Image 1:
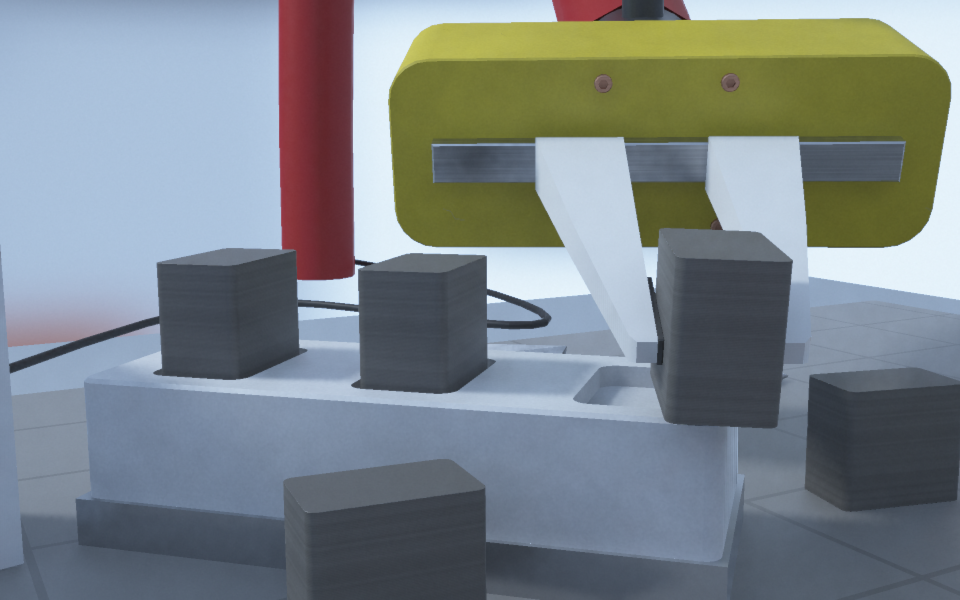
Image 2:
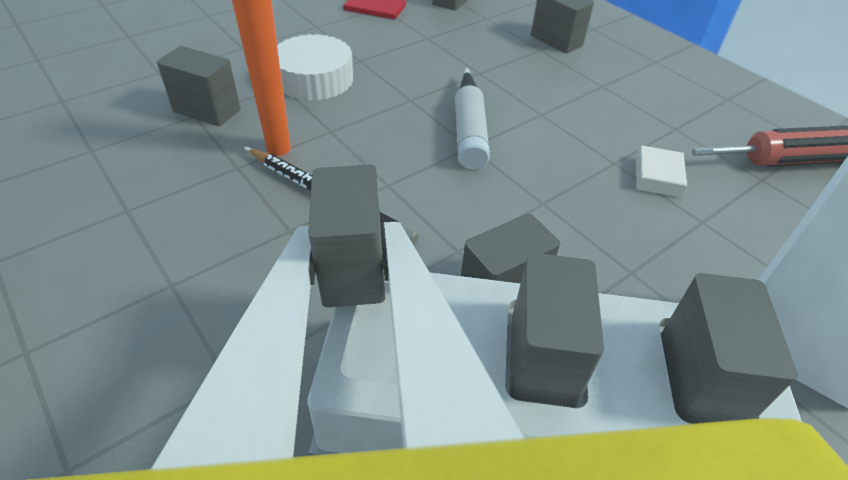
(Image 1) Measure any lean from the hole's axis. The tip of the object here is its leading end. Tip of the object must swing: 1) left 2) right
2

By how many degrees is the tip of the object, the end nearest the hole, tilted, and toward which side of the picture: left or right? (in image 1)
3° to the left

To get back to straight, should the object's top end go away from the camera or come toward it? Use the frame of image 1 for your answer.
Away

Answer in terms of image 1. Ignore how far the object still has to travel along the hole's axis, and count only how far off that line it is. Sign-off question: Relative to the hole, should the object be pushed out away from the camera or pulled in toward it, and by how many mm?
Out away from the camera, 22.0 mm

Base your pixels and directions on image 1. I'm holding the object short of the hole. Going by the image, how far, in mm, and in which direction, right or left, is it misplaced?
13.5 mm, right

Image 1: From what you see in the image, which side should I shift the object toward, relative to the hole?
The left
